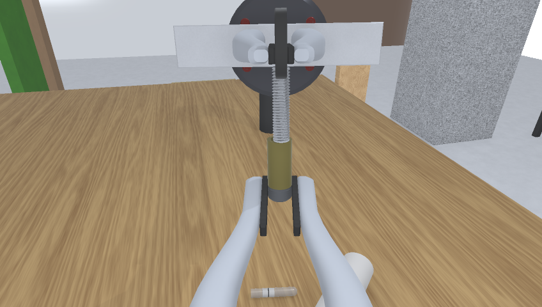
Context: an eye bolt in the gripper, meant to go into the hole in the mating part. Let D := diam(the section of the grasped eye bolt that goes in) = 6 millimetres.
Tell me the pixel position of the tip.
[281, 140]
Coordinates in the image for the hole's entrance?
[279, 139]
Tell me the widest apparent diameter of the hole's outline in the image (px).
18 px
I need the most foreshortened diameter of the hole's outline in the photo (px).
6 px
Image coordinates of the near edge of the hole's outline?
[279, 141]
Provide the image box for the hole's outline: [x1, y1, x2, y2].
[270, 136, 288, 141]
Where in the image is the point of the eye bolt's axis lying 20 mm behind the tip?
[281, 82]
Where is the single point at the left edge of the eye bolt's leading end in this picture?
[273, 140]
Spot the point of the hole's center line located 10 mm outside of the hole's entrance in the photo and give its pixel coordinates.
[279, 112]
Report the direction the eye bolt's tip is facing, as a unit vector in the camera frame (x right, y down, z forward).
[0.02, 0.94, 0.35]
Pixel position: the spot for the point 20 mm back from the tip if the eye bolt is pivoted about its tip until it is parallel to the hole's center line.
[281, 82]
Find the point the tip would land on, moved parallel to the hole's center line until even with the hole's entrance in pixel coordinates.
[281, 143]
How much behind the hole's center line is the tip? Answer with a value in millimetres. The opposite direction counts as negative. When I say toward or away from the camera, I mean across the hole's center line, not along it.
-5
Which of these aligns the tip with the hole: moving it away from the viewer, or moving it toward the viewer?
Away
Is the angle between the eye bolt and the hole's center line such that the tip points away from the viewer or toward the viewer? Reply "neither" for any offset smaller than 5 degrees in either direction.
neither
